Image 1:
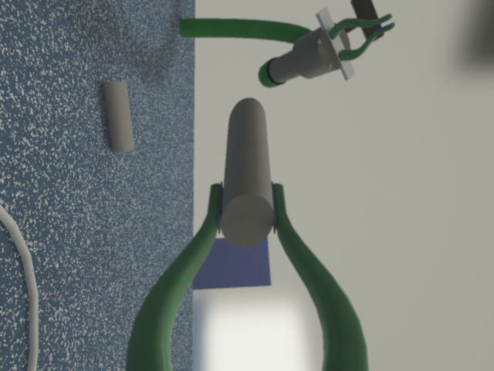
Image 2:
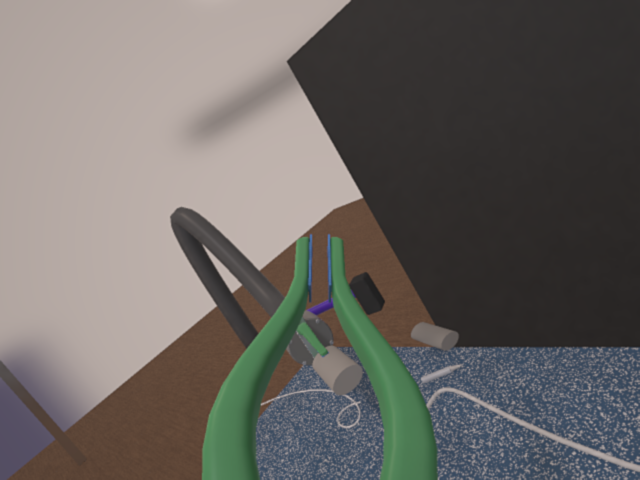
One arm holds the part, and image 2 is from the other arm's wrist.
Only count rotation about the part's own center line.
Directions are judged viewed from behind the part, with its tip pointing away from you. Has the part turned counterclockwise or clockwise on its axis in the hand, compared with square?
Clockwise
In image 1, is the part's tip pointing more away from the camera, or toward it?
Away
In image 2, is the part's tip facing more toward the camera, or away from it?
Toward
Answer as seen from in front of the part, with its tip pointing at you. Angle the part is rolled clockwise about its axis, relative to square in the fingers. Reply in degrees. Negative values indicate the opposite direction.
-6
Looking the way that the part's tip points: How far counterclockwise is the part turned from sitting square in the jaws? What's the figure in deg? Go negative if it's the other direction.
-6
